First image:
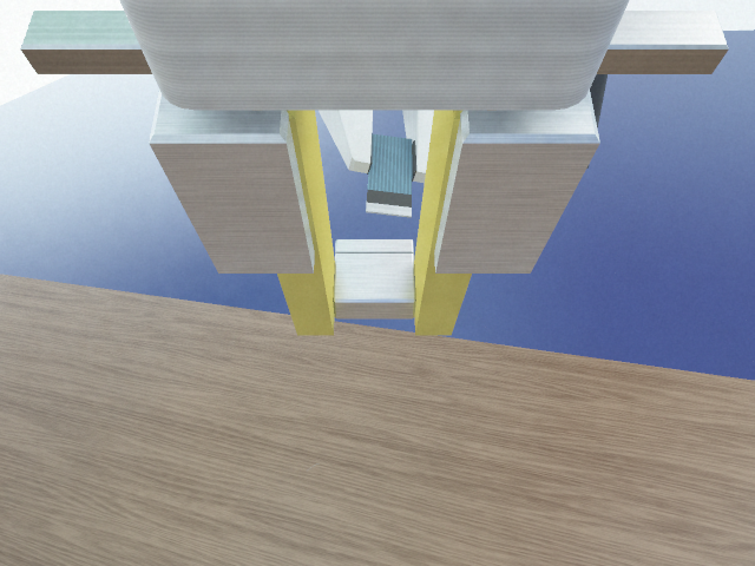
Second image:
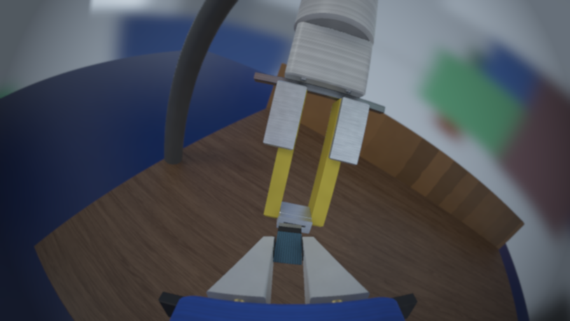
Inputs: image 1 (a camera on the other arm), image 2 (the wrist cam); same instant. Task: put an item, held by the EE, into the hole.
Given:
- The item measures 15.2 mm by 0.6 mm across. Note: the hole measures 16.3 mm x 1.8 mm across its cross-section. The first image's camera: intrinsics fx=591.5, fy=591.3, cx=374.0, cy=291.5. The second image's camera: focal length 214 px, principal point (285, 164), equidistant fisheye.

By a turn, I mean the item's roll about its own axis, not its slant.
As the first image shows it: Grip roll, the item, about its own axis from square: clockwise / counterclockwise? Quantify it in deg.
6.0 degrees counterclockwise

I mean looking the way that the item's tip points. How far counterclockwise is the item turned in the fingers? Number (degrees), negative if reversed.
-6.0

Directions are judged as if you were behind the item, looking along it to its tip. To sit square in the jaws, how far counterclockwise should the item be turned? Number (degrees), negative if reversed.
6.0

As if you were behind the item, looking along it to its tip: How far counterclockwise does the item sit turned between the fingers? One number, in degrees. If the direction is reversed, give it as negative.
-6.0
